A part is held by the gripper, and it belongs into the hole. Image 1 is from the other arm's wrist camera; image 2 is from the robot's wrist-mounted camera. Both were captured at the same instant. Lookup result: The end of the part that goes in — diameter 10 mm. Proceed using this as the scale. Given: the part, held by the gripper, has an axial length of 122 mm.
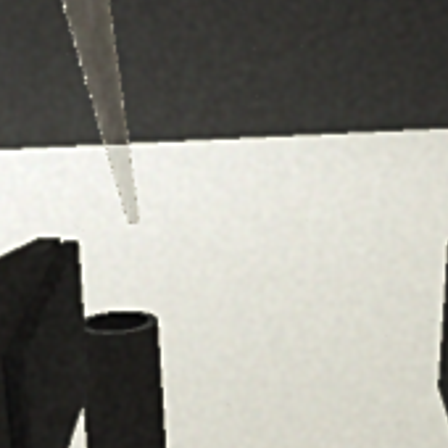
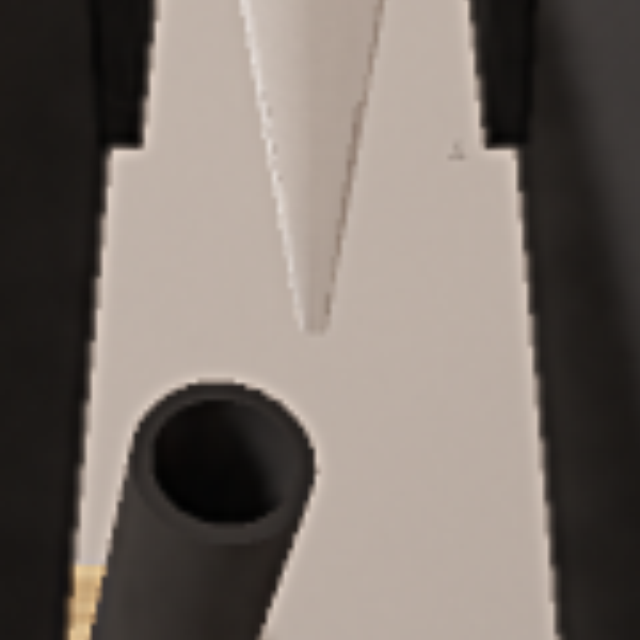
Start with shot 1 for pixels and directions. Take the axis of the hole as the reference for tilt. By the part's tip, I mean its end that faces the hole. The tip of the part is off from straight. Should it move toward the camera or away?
away
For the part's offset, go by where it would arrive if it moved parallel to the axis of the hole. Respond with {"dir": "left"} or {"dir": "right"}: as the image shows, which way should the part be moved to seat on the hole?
{"dir": "left"}
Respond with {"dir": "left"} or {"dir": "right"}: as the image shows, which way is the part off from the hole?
{"dir": "right"}
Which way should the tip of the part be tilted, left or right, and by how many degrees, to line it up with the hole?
Left, 8 degrees
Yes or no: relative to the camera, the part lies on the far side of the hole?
No
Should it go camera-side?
No.
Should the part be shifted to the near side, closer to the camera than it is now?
No
